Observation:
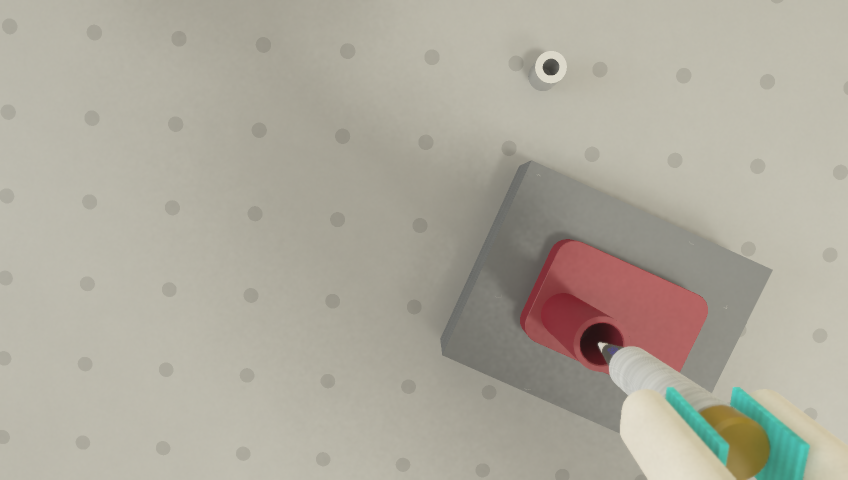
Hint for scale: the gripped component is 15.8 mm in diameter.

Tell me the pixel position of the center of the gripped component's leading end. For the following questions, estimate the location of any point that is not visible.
(599, 344)
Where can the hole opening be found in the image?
(601, 344)
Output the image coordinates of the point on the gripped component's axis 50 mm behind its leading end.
(658, 388)
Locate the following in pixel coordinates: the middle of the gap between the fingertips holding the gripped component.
(698, 415)
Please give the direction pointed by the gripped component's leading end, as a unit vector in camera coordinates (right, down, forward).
[0.00, -0.07, 1.00]
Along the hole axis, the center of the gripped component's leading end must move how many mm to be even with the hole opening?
0.2 mm
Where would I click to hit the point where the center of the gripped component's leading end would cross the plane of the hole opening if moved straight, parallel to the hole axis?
(599, 344)
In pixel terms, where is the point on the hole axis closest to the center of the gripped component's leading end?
(601, 344)
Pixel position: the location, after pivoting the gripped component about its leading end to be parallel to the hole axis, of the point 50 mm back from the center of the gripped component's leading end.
(657, 388)
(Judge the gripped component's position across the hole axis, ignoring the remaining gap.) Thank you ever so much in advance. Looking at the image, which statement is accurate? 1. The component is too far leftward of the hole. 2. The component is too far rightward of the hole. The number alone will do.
1
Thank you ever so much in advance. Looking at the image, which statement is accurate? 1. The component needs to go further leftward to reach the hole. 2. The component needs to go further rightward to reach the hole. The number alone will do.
2
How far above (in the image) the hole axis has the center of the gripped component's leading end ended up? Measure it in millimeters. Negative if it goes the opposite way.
0.0
